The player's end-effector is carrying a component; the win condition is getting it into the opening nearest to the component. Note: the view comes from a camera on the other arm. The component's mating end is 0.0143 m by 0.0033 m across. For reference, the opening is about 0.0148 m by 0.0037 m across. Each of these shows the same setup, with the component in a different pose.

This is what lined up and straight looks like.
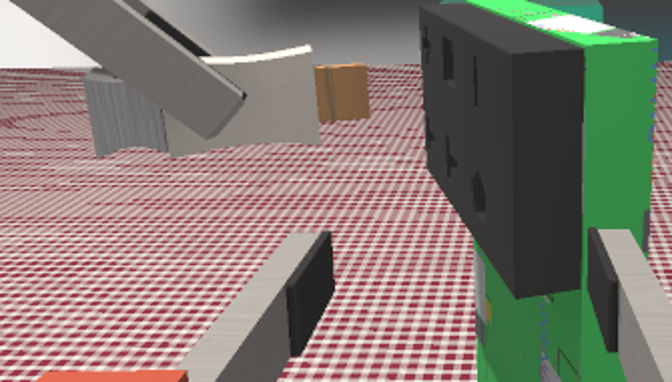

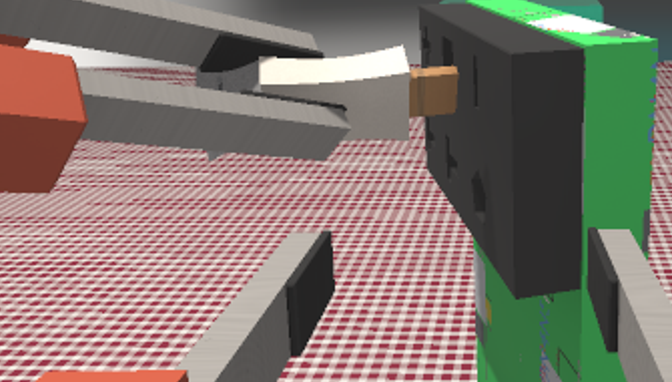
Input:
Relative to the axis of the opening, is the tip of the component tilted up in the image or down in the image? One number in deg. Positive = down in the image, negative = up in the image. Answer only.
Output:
-1
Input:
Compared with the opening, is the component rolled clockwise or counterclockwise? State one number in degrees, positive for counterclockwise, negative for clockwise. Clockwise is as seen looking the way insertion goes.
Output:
-29
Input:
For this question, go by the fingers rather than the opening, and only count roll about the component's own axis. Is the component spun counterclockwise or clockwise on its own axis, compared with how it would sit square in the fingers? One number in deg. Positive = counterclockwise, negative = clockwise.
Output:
10
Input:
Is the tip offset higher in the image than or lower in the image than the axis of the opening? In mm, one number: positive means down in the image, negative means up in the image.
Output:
1.6
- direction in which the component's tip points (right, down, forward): [0.97, -0.11, 0.23]

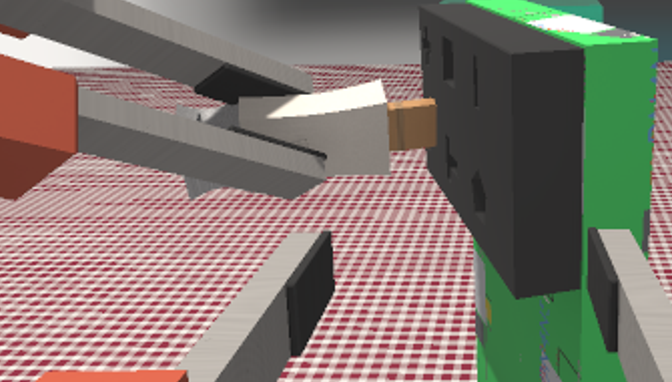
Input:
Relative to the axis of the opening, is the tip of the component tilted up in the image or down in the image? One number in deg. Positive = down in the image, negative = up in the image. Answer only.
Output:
-2
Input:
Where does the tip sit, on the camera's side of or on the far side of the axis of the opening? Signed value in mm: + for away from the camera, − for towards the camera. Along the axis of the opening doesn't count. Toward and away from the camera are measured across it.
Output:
2.5
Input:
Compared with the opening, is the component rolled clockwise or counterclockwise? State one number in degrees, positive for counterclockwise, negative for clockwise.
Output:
-21
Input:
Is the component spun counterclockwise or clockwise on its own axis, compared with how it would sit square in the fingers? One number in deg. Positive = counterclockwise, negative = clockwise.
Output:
25
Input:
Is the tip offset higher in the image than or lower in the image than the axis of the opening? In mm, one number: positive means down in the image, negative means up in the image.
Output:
10.1
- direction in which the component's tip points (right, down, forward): [0.96, -0.13, 0.24]

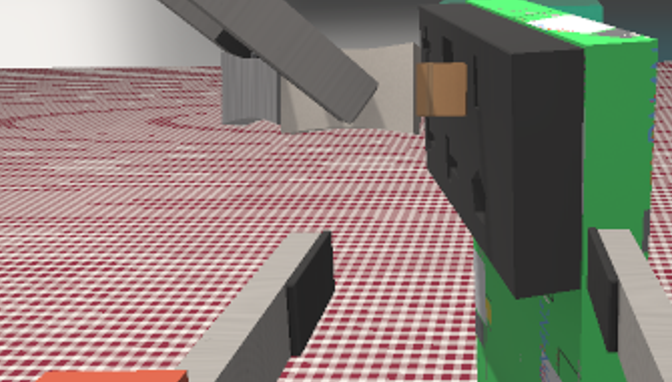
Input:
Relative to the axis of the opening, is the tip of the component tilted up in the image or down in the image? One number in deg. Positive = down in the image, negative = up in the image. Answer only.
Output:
4
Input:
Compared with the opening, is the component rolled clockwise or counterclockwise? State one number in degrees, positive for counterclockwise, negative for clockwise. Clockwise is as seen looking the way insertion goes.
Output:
17
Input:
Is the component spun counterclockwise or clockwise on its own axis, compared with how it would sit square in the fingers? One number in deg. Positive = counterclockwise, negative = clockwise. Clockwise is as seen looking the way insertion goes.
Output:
17
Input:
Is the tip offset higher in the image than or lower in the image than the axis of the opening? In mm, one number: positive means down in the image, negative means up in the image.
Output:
1.9
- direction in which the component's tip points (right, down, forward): [1.00, 0.01, -0.08]

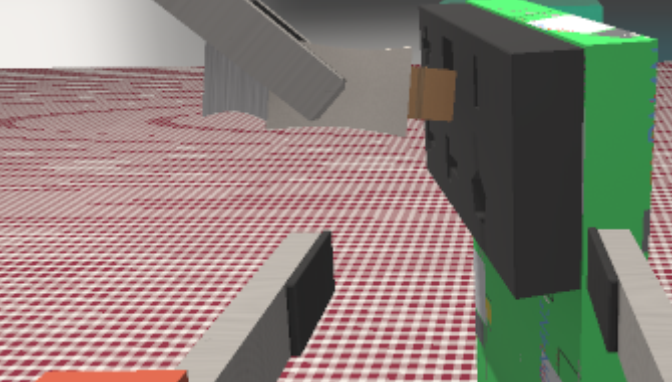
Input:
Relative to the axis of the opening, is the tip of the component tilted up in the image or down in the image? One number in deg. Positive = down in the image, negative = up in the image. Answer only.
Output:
9
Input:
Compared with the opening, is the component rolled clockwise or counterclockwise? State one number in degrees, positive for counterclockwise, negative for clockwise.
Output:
9
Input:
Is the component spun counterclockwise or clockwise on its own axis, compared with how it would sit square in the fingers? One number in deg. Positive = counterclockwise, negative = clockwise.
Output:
9
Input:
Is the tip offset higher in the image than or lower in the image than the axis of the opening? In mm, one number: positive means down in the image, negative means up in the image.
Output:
3.3
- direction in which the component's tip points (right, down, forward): [0.95, 0.05, 0.32]

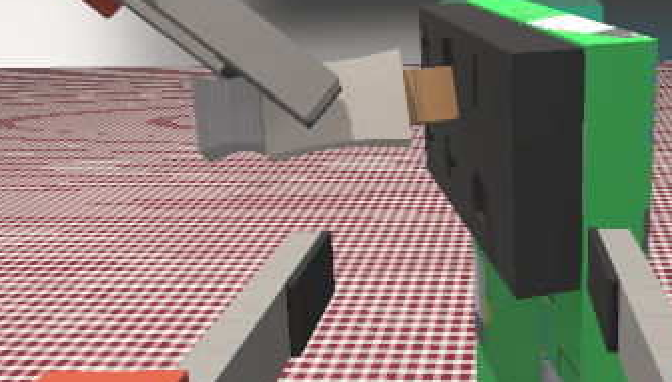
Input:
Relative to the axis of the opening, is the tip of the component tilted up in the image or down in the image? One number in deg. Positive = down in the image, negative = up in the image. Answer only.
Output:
-1
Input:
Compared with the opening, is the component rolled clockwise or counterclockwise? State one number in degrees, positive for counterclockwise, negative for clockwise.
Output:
27
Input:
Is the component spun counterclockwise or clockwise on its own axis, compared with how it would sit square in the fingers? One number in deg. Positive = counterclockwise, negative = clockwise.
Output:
0
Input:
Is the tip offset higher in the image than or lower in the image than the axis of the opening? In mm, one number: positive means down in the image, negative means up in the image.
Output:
2.5
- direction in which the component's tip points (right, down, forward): [0.97, -0.12, 0.20]

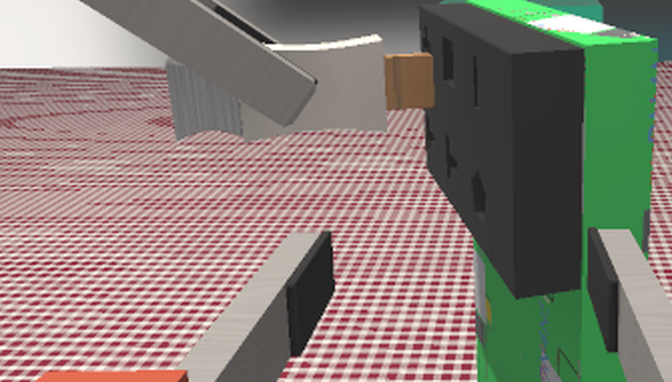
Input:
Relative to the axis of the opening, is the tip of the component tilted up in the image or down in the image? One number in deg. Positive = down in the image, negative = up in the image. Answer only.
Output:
1
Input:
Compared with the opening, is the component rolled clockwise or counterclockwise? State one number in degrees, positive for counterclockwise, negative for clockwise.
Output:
0
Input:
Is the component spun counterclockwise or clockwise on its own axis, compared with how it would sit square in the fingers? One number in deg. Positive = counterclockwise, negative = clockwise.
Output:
0
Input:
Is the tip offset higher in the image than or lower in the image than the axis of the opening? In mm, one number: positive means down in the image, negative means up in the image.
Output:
-1.5
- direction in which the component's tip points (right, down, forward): [0.96, -0.09, 0.26]

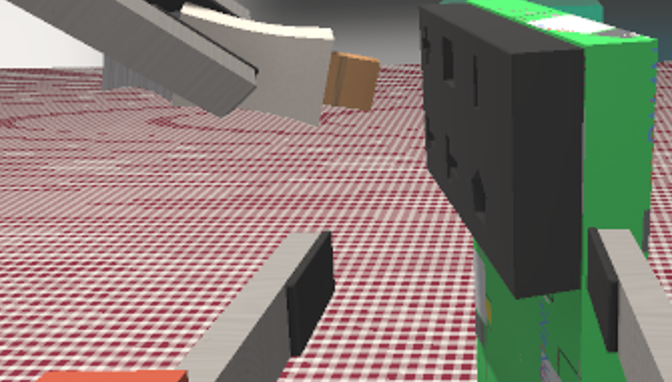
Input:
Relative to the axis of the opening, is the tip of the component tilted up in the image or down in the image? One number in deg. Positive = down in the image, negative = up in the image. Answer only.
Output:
13
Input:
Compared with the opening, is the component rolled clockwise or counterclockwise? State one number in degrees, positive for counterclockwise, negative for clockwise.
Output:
-8
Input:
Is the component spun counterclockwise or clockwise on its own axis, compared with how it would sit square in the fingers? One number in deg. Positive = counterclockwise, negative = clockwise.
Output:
18
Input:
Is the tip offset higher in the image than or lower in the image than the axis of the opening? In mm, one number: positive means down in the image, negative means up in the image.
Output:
-1.2
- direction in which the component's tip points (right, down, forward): [0.93, 0.12, 0.34]
